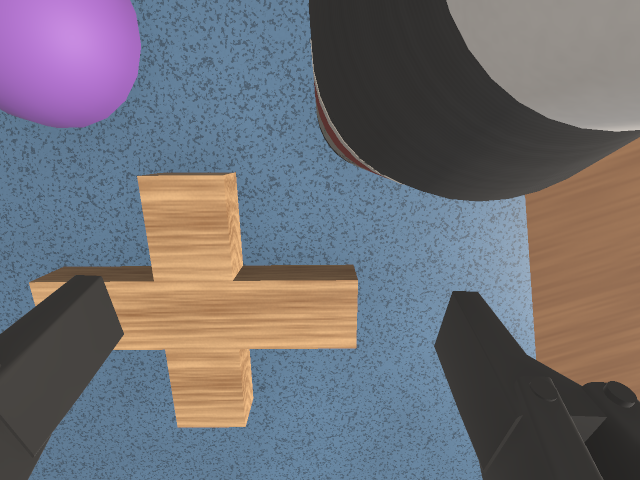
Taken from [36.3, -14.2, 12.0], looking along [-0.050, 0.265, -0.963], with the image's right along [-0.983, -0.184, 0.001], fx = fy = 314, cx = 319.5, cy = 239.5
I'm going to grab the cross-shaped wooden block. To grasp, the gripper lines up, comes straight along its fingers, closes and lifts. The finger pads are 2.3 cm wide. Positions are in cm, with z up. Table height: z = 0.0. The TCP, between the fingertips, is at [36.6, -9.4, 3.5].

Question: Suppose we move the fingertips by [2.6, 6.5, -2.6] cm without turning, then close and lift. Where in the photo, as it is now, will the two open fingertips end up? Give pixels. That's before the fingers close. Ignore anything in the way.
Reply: [89, 402] and [318, 411]

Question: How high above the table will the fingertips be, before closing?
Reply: 0.8 cm

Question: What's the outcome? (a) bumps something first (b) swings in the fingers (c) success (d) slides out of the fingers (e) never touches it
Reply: c

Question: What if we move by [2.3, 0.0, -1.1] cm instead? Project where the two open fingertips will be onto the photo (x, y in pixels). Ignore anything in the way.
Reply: [65, 279] and [363, 291]
